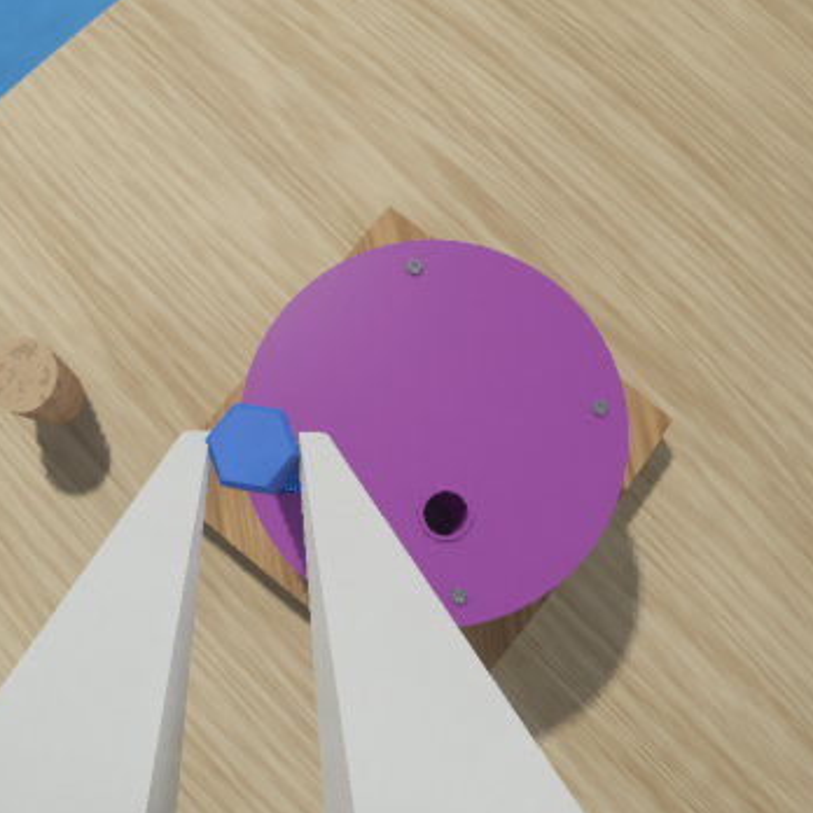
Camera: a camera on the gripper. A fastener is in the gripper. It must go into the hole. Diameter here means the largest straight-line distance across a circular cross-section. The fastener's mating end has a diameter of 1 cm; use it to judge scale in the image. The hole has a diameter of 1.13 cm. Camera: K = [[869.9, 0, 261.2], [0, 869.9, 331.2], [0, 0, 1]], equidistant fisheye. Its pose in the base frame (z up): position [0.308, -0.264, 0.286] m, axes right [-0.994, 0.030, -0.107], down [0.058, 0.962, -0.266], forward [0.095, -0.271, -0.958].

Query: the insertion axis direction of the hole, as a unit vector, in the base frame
[0.00, 0.00, -1.00]

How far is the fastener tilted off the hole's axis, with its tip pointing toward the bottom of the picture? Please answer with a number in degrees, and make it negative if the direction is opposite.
-1

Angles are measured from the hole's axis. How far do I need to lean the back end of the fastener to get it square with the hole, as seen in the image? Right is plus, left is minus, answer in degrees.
2°

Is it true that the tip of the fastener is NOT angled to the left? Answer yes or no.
yes

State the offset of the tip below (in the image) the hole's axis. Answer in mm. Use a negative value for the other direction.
-10.4

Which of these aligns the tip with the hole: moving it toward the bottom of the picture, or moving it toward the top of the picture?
Down

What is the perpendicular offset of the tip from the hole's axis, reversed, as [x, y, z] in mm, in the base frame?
[-39.0, 11.6, 0.0]

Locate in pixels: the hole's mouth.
[445, 513]

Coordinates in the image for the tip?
[287, 475]

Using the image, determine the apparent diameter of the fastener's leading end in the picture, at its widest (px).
38 px

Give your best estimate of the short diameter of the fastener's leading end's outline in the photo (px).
37 px

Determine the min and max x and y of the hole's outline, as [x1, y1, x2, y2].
[423, 490, 468, 535]

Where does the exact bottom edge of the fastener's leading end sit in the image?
[287, 494]

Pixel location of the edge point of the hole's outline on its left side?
[423, 514]

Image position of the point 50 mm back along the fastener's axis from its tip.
[259, 453]

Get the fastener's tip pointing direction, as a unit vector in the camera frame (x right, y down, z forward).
[0.14, 0.25, 0.96]

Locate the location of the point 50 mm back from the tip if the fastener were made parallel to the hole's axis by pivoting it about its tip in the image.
[267, 448]

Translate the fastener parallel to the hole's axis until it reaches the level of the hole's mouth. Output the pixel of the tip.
[287, 475]
